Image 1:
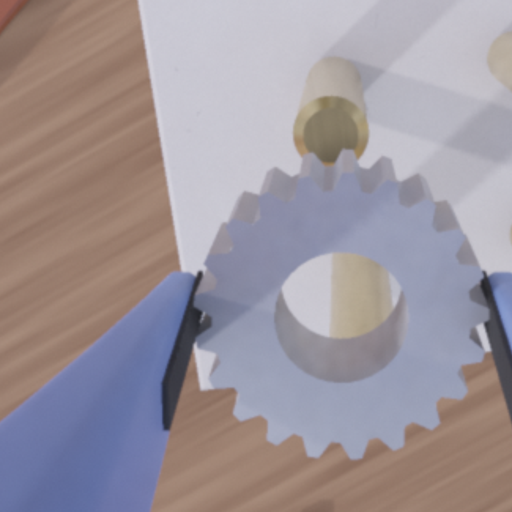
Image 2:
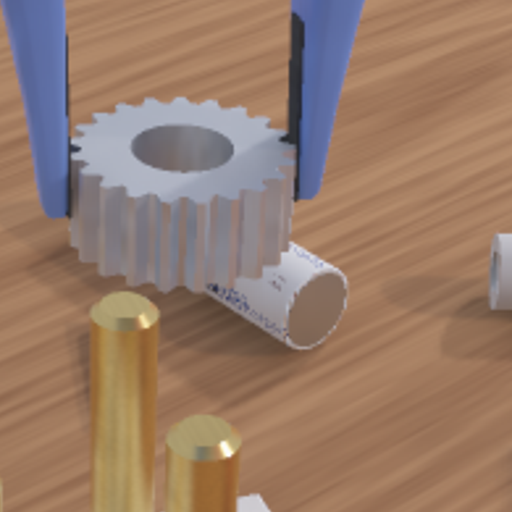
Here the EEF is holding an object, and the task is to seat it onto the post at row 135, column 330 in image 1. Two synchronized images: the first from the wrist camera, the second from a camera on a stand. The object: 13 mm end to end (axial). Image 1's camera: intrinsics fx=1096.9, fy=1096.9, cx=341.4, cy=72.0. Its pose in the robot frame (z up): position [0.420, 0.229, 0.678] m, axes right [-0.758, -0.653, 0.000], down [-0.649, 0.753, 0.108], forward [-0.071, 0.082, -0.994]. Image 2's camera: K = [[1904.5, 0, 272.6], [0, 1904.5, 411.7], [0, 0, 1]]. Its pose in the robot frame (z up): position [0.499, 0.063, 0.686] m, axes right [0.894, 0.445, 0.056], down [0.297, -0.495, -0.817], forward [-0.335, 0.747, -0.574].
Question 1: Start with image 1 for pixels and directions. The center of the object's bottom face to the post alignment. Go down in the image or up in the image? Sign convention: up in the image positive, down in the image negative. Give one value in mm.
12.3

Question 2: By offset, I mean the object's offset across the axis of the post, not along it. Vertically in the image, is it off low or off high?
Low

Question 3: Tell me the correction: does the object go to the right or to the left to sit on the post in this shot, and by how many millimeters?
To the left, 1.4 millimeters

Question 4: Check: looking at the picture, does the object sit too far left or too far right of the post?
Too far right
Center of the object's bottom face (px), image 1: (341, 280)
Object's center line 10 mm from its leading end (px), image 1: (341, 309)
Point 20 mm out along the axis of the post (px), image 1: (329, 165)
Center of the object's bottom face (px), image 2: (179, 234)
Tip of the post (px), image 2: (204, 430)
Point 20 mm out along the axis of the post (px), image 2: (209, 303)
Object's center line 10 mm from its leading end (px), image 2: (181, 166)
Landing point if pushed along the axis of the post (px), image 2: (175, 380)
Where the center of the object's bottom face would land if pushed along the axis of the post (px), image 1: (341, 227)
